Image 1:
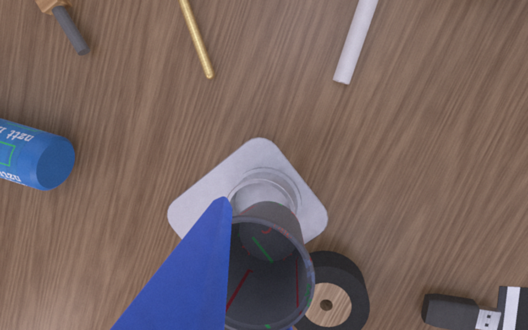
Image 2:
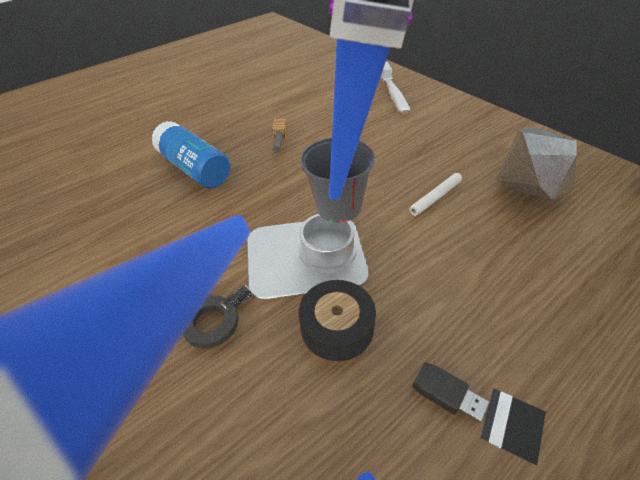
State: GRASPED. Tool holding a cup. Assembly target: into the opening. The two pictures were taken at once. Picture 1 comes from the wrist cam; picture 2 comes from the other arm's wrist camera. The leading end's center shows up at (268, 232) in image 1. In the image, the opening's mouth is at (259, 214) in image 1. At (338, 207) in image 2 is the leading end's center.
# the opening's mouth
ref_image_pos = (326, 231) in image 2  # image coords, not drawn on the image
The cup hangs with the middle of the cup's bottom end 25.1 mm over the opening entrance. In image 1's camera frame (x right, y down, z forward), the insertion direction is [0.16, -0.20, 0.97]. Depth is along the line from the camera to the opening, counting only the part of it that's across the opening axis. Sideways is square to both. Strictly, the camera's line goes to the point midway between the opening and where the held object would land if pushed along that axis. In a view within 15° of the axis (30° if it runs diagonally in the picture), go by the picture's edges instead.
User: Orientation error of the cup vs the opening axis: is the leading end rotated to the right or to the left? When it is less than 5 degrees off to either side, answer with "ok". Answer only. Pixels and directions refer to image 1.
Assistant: ok
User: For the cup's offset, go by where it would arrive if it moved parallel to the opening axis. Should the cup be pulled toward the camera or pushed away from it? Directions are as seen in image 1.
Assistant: pushed
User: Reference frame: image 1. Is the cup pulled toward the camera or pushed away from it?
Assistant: pulled
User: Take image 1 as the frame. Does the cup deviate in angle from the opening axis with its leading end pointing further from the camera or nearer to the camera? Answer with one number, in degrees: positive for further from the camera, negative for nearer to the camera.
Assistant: -1
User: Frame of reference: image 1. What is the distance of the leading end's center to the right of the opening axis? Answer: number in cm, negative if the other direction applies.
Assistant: 0.8
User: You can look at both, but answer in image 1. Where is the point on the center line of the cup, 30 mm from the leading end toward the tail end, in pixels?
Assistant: (254, 266)
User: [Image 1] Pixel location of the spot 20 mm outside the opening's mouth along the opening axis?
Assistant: (251, 229)
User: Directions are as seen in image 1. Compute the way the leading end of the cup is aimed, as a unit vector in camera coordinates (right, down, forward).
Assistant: [0.18, -0.20, 0.96]
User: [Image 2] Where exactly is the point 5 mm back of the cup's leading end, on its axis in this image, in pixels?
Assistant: (338, 201)
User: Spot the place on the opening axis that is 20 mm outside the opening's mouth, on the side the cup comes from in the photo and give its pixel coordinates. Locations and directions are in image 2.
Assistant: (326, 209)
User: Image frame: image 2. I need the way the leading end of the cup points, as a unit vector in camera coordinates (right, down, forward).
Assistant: [0.06, 0.69, 0.73]
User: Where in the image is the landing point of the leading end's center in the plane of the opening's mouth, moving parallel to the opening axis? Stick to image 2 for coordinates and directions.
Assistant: (339, 234)
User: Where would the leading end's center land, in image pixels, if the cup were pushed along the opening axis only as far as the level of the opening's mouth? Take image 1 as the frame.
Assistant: (276, 212)
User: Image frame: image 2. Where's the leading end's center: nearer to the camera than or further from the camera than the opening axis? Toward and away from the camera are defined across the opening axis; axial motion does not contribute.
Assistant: nearer
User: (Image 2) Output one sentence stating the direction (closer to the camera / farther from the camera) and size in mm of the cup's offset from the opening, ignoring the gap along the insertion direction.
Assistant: The cup is 3 mm closer to the camera.
